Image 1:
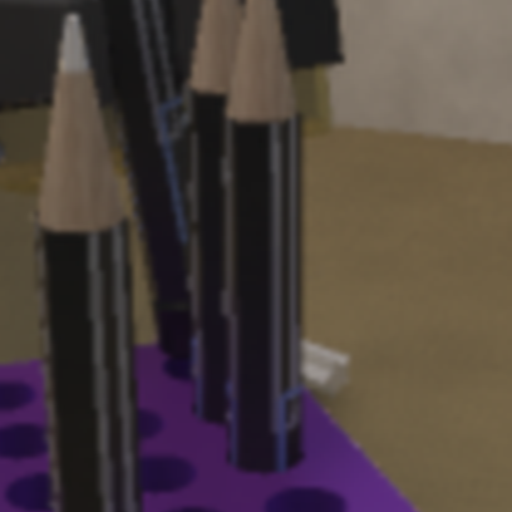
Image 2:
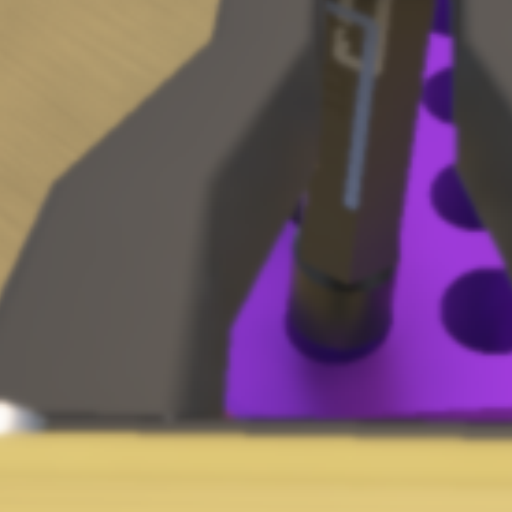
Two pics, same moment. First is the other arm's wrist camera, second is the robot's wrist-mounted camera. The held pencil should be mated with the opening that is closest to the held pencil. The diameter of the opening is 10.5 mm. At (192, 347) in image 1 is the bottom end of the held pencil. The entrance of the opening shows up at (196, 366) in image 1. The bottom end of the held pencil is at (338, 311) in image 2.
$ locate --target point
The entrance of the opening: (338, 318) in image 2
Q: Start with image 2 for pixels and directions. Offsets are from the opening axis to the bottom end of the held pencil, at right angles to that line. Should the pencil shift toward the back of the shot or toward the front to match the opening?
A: Toward the back

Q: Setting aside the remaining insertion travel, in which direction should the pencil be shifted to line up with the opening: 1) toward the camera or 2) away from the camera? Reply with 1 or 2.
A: 2

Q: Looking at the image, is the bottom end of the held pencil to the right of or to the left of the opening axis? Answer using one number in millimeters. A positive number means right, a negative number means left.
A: 0.1

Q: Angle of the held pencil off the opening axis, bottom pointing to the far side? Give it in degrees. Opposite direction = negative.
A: 1.0

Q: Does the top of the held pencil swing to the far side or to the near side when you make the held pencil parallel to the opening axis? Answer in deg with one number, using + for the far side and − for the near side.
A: 1.0

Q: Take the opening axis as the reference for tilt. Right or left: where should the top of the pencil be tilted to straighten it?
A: left

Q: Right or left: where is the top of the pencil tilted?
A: right

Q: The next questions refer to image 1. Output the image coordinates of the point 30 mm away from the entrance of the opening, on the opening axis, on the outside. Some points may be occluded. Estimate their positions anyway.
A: (191, 175)

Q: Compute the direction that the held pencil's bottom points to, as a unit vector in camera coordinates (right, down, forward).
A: [0.15, 0.94, 0.31]

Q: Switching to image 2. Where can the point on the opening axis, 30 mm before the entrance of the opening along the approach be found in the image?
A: (316, 80)

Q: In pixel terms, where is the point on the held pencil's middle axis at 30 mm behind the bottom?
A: (369, 69)

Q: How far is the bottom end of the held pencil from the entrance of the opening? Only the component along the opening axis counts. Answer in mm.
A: 2.6 mm

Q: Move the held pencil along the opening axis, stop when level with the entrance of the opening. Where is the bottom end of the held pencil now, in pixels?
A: (340, 330)

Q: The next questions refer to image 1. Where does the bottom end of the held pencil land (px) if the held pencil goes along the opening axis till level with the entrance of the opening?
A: (192, 363)
